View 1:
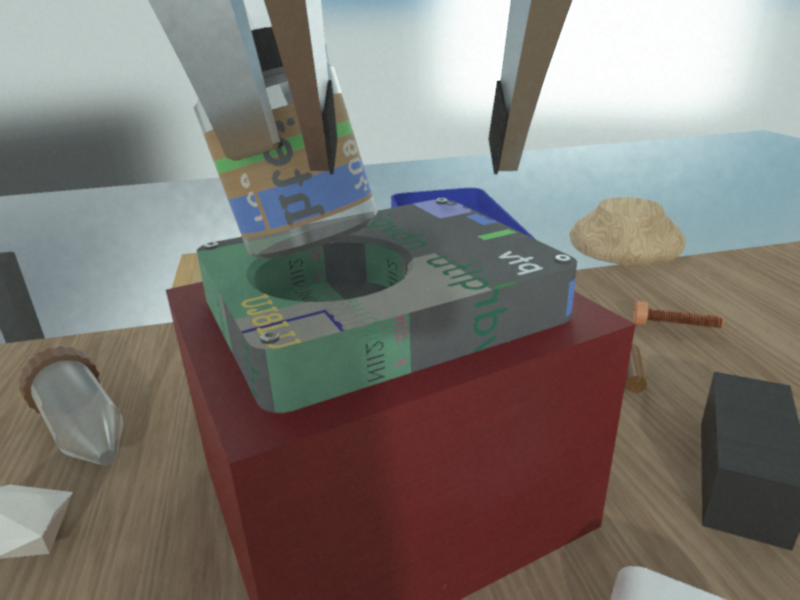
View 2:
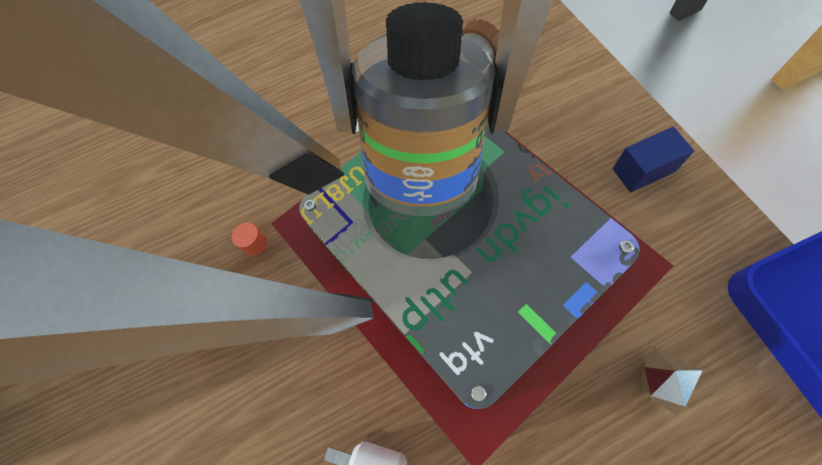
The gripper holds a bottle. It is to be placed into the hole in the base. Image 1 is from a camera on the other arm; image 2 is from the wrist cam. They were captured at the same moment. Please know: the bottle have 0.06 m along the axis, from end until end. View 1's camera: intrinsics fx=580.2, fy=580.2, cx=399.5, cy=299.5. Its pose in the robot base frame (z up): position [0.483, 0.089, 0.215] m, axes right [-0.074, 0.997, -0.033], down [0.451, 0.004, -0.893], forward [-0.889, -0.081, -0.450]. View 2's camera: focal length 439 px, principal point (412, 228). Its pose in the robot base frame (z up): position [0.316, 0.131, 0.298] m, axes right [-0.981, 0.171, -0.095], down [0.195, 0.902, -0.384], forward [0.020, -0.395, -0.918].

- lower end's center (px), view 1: (315, 237)
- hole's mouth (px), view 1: (331, 264)
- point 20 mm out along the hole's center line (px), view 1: (325, 205)
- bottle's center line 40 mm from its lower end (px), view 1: (272, 110)
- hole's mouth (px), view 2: (429, 197)
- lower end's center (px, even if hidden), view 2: (421, 177)
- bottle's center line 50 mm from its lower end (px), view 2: (423, 55)
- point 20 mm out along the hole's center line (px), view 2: (426, 172)
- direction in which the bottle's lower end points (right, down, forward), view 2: [0.00, 0.63, 0.78]
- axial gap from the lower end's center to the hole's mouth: 10.4 mm
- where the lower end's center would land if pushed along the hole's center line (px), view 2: (423, 190)
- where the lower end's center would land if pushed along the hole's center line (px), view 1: (318, 267)

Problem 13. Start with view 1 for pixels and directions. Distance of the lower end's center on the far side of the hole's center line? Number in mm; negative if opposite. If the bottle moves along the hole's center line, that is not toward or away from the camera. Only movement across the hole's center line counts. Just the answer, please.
-1.2

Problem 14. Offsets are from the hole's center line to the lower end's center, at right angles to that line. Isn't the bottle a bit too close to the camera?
Yes

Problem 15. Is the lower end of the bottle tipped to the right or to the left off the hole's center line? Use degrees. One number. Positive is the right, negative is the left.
13

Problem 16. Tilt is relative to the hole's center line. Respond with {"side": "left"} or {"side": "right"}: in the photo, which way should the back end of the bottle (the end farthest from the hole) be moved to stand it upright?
{"side": "right"}

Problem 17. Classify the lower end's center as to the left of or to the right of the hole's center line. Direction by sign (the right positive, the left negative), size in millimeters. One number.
-4.2

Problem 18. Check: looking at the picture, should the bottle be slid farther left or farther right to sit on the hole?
Farther right

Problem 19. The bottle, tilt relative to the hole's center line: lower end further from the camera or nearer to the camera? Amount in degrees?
nearer, 11 degrees

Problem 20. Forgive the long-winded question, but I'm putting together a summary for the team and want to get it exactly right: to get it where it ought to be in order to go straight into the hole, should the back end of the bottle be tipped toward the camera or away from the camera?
Toward

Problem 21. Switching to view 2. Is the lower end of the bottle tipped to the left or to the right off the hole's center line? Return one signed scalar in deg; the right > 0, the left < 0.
-7

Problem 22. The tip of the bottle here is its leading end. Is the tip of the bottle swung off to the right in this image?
No.
